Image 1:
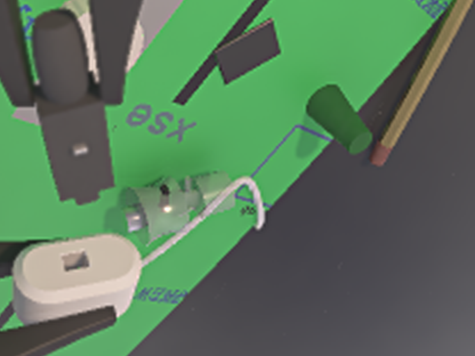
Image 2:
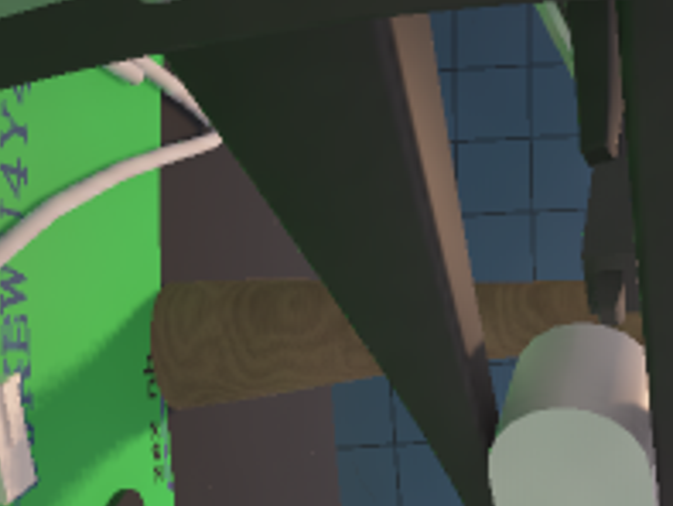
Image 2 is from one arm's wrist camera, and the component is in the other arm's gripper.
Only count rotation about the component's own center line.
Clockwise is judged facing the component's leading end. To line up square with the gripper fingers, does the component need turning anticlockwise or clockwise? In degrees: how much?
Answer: 18 degrees anticlockwise
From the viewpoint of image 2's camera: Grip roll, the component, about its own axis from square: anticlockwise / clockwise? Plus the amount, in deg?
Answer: 18 degrees clockwise
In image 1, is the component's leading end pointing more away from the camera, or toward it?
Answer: Away
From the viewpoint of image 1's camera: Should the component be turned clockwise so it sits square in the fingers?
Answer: Yes
